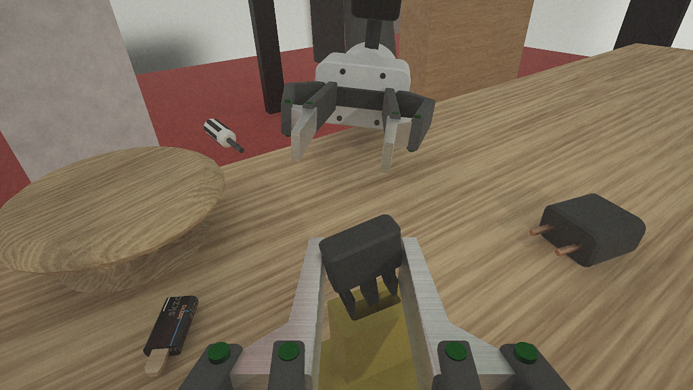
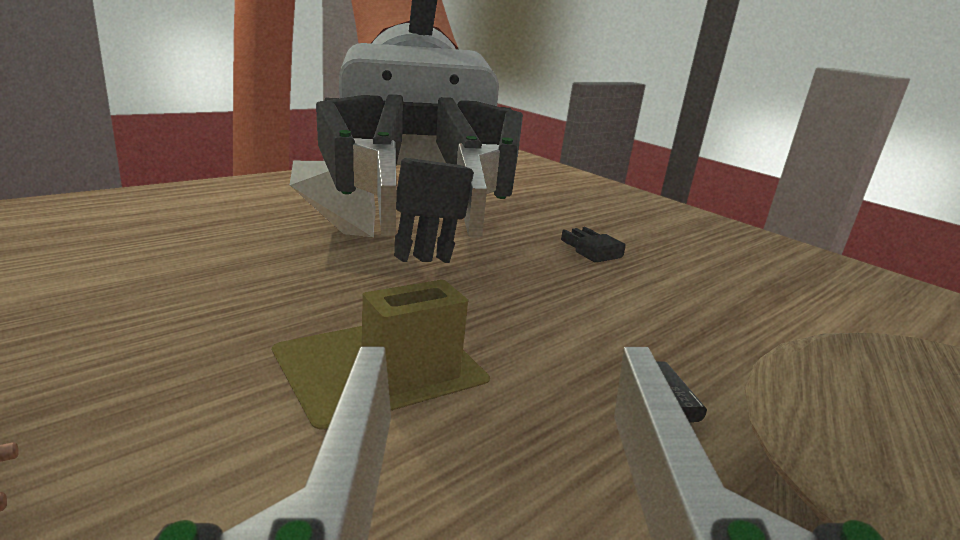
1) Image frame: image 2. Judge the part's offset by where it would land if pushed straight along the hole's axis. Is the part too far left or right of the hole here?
right
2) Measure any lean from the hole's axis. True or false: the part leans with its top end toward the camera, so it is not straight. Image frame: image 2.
False
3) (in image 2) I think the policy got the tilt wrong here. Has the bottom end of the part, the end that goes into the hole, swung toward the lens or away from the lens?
toward
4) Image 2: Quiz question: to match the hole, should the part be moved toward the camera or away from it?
Toward it
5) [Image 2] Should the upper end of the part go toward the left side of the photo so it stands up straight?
Yes
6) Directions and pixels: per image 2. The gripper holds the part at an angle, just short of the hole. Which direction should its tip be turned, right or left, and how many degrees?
Right, 6 degrees
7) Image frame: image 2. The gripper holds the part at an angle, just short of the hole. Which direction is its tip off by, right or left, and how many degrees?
Left, 6 degrees
